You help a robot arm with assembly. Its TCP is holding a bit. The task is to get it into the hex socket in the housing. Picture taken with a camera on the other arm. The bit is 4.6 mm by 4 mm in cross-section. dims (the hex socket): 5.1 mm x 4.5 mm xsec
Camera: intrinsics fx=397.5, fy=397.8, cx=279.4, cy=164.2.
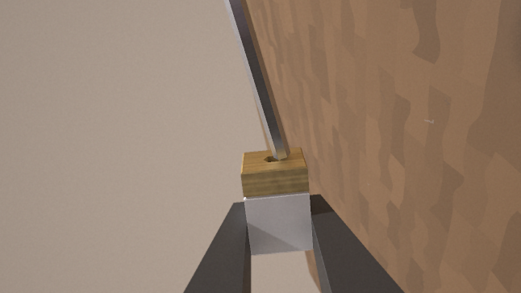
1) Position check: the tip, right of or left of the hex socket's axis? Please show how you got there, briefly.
Tip at (282, 156), hex socket at (272, 158)
Gap along the axis ≈ 0.5 mm
Pushed straight in, it lands at (282, 158)
Its miss has a component of 9.7 px right
Scale that way ≈ 3.87 px/mm
Offset = 9.7 / 3.87 = 2.5 mm
Answer: right

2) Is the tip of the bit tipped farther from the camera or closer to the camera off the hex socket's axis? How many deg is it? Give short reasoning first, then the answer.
If it were straight, the bit would be seen about 70° from end-on
It's seen about 65° from end-on
Its back end leans 70 - 65 = 5° closer to the camera, so its tip points farther from the camera
Answer: 5° farther
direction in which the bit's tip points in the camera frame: [0.27, 0.85, 0.45]
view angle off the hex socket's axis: 70°
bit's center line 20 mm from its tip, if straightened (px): (275, 77)
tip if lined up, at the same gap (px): (272, 156)
